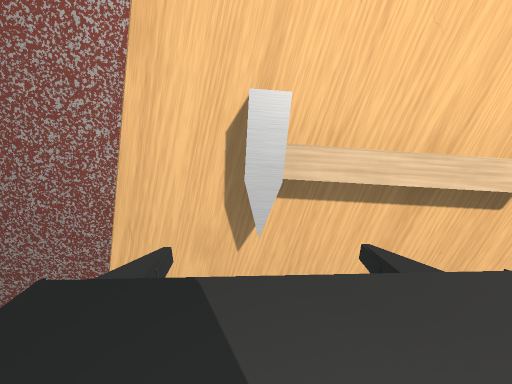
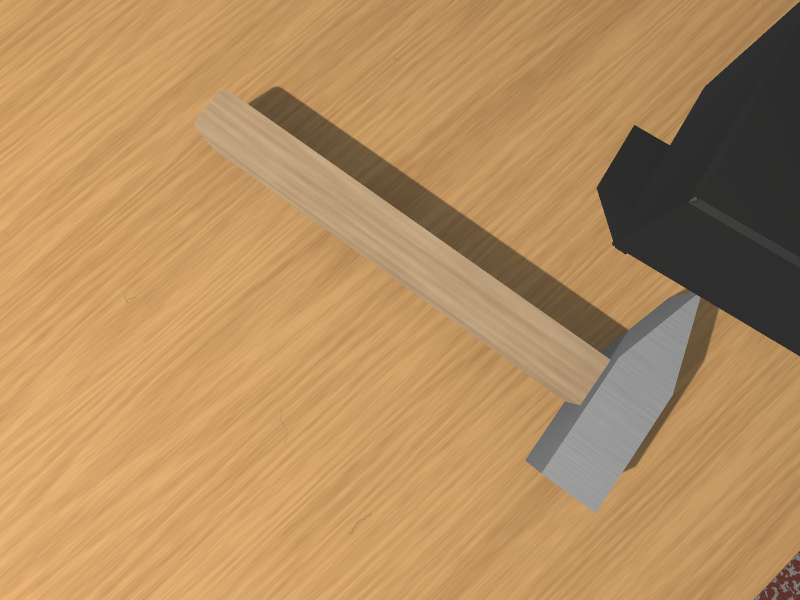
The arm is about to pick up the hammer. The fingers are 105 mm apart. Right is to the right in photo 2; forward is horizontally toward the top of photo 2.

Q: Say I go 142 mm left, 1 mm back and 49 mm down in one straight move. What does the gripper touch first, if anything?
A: Nothing
